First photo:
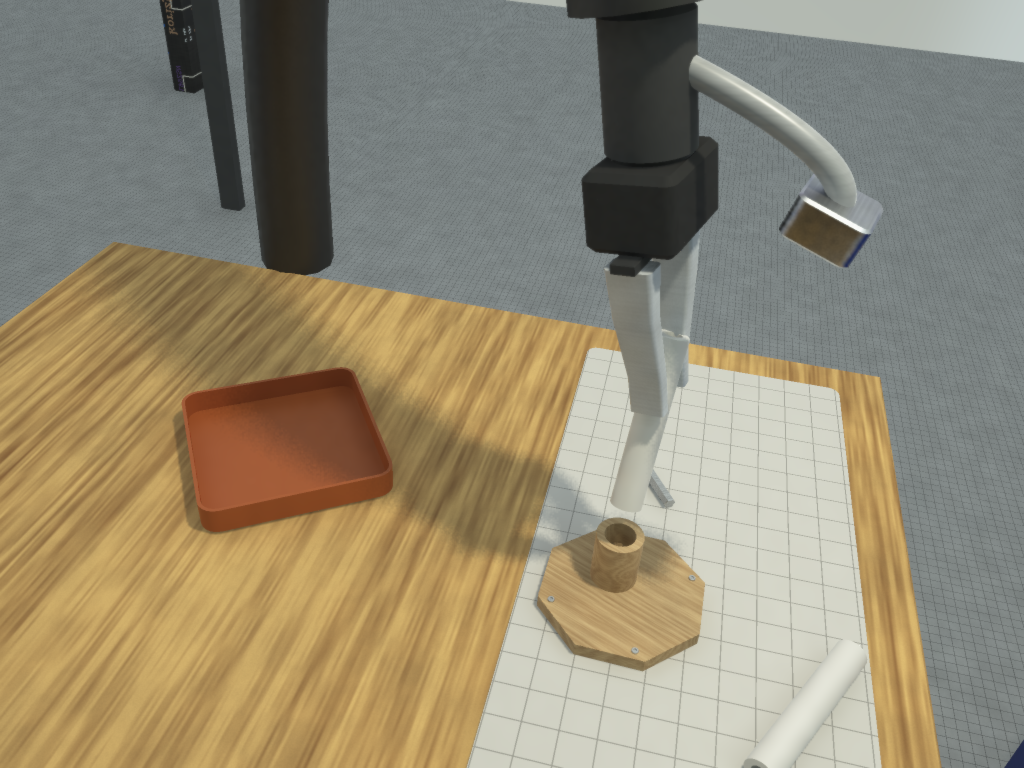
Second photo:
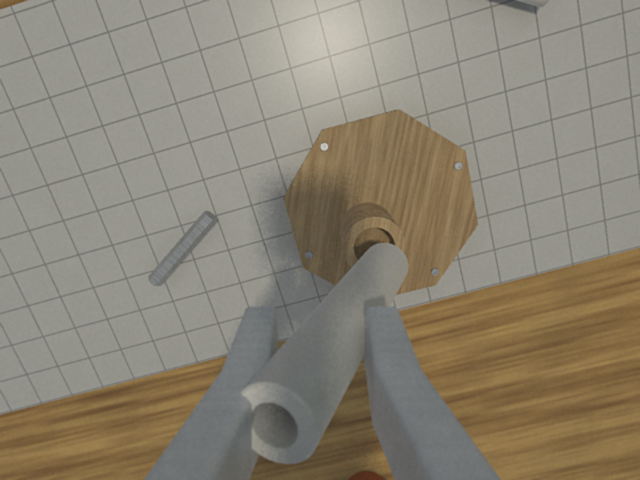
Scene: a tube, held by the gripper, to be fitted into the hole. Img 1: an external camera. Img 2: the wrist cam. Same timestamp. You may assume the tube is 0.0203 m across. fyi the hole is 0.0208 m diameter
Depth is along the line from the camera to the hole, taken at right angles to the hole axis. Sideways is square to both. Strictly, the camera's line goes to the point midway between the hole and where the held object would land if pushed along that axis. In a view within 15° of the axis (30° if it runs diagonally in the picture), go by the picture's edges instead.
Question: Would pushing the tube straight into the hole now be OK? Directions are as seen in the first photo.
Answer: No. Tilt the tube's back end 4.9° left and 19.5° towards the camera, pivoting on its tip. Shift the tube 2 mm away from the camera. Then slide it straight in.
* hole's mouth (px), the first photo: [620, 534]
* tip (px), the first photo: [625, 504]
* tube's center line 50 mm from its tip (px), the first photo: [646, 431]
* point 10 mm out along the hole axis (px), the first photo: [622, 523]
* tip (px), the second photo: [385, 264]
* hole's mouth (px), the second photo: [374, 247]
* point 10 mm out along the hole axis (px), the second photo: [376, 253]
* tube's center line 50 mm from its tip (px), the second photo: [354, 309]
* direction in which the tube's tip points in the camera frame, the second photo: [0.34, -0.26, 0.90]
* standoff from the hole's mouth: 29 mm
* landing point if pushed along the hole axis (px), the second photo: [377, 246]
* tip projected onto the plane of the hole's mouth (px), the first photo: [620, 536]
